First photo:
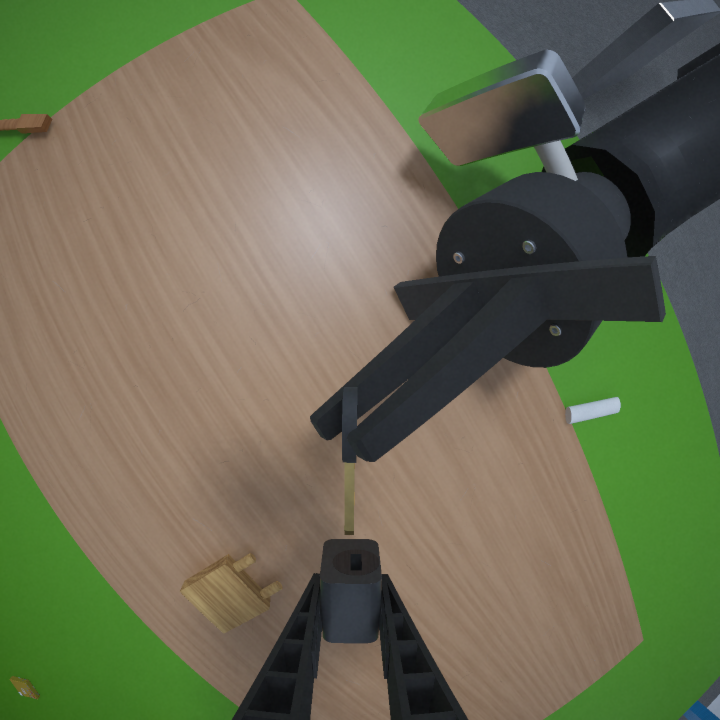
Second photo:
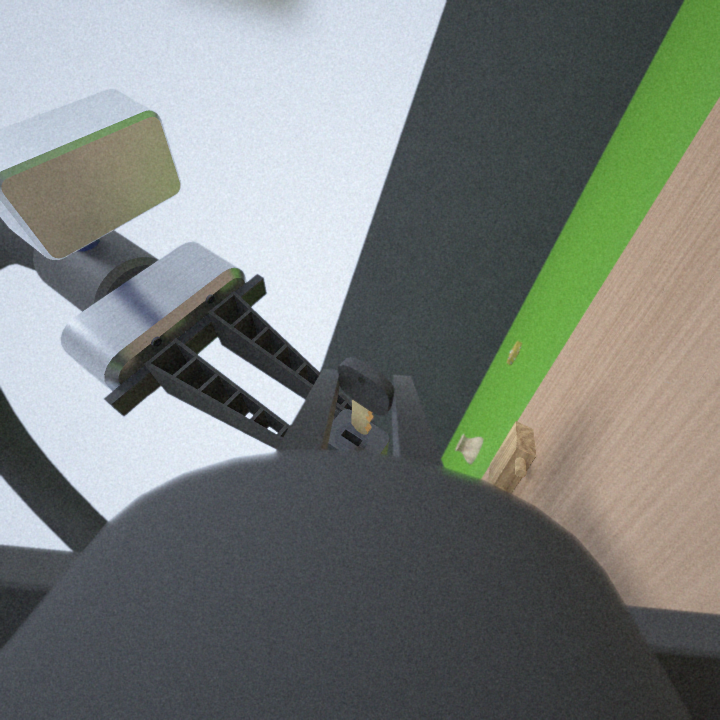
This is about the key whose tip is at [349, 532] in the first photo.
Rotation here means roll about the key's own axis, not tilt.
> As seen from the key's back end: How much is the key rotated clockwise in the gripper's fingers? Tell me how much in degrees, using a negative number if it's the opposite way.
+31
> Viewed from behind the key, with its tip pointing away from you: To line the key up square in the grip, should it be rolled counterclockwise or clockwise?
Counterclockwise
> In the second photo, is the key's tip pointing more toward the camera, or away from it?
Away
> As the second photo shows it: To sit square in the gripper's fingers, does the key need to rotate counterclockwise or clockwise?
Counterclockwise
